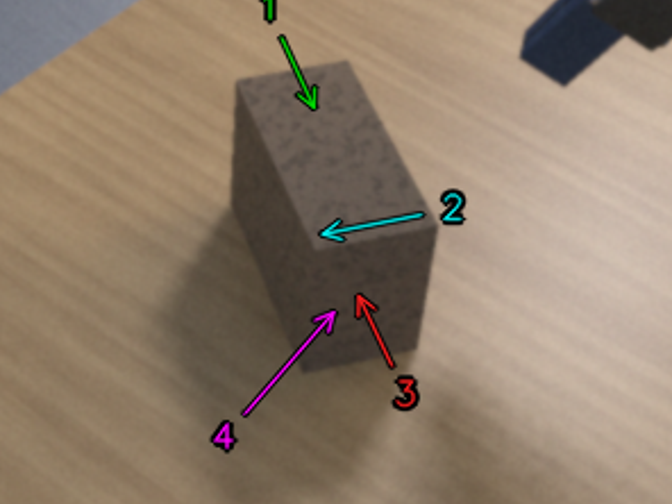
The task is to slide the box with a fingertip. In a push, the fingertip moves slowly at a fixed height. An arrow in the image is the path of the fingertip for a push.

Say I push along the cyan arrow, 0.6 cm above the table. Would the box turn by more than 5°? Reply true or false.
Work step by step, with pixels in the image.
The push goes from (421, 214) to (322, 234).
In the image, it goes mostly left.
The center of mass is at (325, 213). Projected to the push's height, it's at (320, 260).
The push's line passes above the center of mass.
Pushing left, above the center of mass, turns it counterclockwise.
Answer: true
